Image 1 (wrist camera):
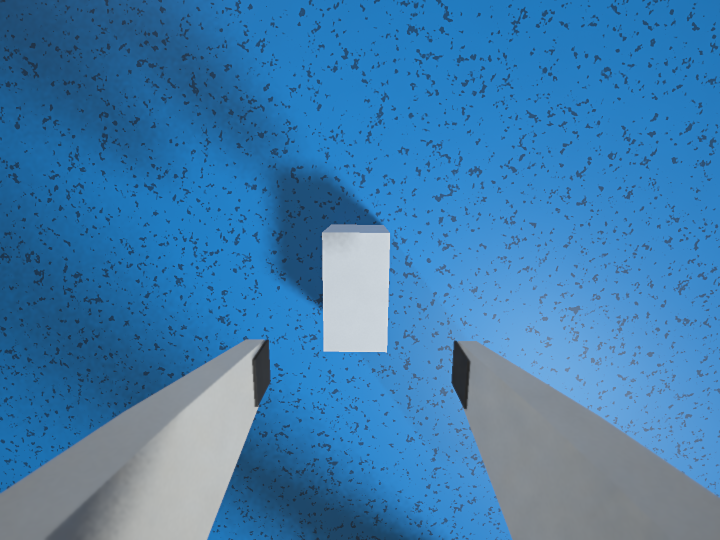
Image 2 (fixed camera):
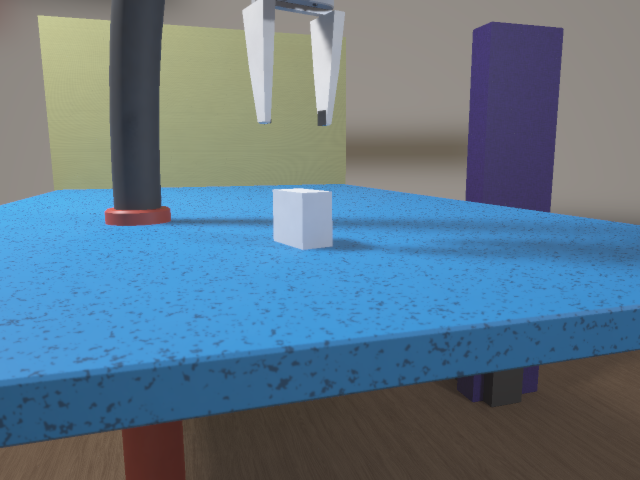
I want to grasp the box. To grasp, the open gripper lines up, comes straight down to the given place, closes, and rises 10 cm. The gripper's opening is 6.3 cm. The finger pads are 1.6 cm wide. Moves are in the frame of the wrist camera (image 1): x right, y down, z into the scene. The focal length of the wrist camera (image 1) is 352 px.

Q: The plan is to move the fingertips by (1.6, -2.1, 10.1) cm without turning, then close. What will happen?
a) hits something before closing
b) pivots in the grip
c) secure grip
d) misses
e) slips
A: a

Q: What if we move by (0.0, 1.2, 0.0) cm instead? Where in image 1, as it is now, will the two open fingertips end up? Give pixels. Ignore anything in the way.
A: (269, 394) and (452, 395)

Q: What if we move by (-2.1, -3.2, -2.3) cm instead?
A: (175, 267) and (399, 268)
